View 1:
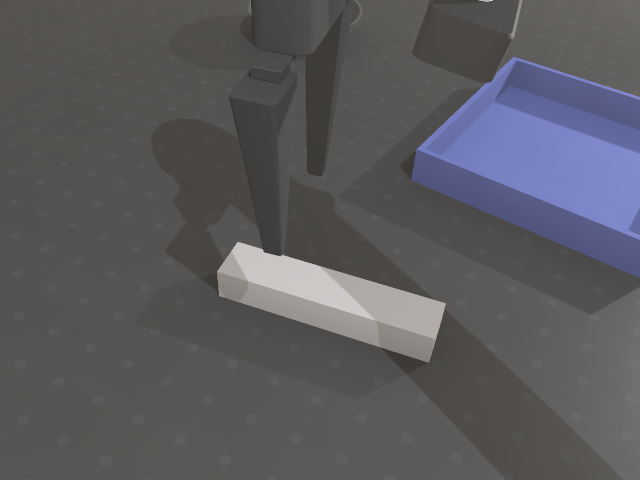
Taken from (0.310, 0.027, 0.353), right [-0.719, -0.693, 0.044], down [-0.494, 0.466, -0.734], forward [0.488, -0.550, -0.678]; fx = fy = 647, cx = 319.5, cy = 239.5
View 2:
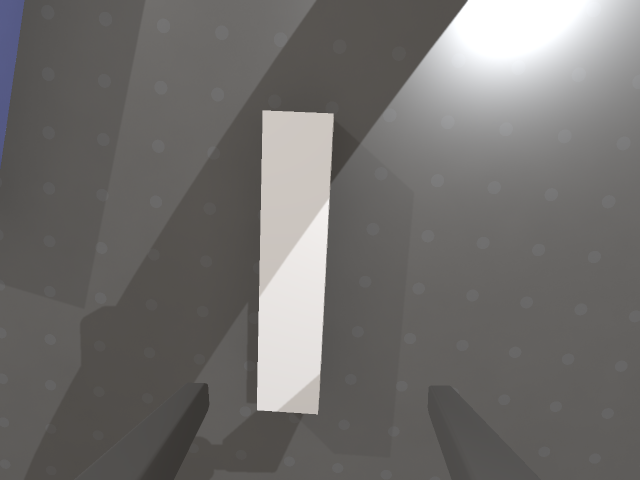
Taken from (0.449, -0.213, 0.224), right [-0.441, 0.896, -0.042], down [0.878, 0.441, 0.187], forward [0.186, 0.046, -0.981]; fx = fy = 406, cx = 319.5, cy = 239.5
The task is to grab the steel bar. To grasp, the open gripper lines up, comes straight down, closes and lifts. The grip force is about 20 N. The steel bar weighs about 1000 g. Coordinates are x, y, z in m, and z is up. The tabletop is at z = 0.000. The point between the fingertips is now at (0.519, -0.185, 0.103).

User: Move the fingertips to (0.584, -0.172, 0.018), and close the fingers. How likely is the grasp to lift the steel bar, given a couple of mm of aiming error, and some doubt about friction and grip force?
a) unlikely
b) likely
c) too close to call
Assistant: a

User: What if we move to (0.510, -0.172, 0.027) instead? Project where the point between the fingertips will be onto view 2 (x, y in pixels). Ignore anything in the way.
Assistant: (356, 308)

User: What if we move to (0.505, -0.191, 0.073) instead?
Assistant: (322, 317)

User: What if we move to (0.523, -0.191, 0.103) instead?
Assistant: (297, 398)
